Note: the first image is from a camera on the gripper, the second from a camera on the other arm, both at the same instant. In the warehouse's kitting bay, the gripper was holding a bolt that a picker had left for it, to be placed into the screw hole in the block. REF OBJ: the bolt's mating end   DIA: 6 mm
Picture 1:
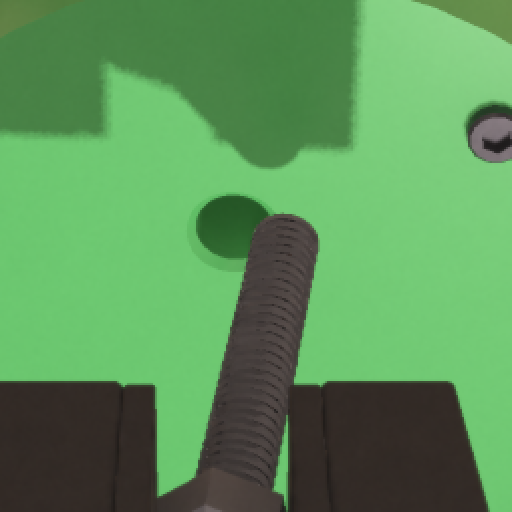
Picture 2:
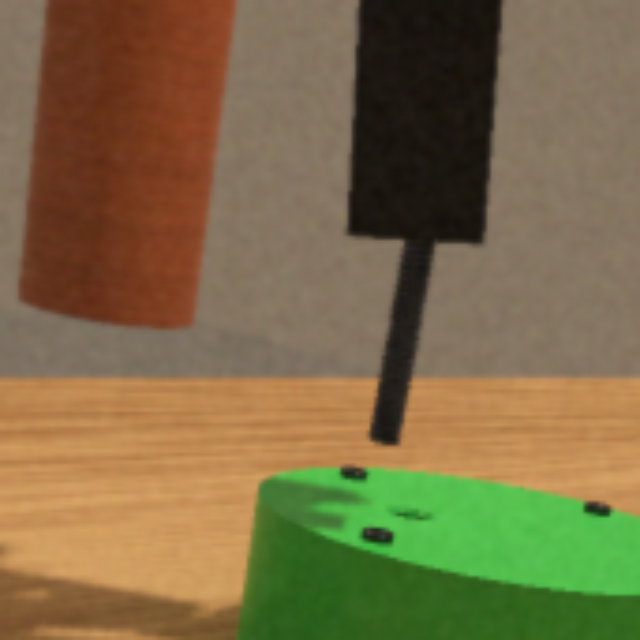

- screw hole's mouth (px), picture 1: x=233, y=232
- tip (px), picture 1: x=286, y=239
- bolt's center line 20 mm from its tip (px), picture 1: x=255, y=384
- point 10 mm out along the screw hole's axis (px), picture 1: x=227, y=296
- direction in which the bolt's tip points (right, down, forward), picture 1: [0.15, -0.54, 0.83]
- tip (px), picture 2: x=383, y=441
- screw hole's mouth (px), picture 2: x=410, y=513
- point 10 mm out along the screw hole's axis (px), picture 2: x=419, y=456
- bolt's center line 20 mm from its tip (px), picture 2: x=404, y=327
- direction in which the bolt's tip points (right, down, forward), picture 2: [-0.16, 0.89, 0.42]
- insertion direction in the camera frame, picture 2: [-0.16, 0.93, 0.34]
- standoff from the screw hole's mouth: 10.7 mm
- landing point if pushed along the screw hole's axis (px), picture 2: x=373, y=500
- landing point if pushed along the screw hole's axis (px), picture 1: x=290, y=173
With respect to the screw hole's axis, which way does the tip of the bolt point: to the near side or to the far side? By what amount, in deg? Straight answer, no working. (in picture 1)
1° to the near side
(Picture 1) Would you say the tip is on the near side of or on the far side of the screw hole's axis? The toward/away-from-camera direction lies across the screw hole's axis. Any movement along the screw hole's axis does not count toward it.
near side
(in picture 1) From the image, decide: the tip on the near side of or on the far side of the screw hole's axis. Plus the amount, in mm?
7.1 mm to the near side
